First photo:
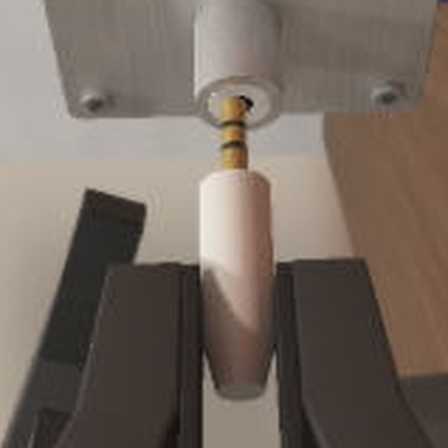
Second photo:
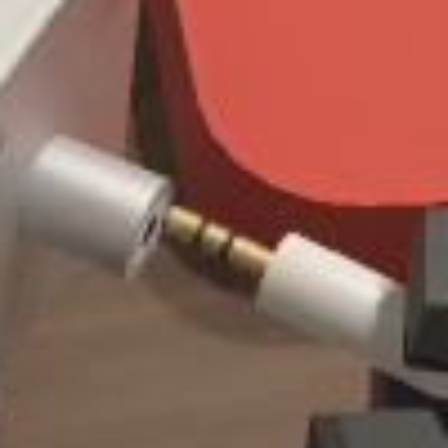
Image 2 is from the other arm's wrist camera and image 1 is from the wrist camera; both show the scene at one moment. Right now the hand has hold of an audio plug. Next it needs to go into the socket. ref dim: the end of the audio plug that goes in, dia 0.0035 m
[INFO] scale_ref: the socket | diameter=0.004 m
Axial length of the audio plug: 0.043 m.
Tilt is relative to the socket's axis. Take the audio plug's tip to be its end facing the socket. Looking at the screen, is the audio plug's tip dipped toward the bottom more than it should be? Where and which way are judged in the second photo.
No
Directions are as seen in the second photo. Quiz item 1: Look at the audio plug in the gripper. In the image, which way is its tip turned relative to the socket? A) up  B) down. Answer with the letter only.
A
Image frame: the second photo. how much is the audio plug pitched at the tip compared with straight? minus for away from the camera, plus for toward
-2°
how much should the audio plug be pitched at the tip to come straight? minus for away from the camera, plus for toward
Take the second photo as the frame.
+2°
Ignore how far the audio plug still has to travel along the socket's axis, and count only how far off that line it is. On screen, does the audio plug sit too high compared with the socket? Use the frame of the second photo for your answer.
Yes
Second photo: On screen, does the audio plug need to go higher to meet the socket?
No
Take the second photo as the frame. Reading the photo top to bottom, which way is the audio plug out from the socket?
Toward the top
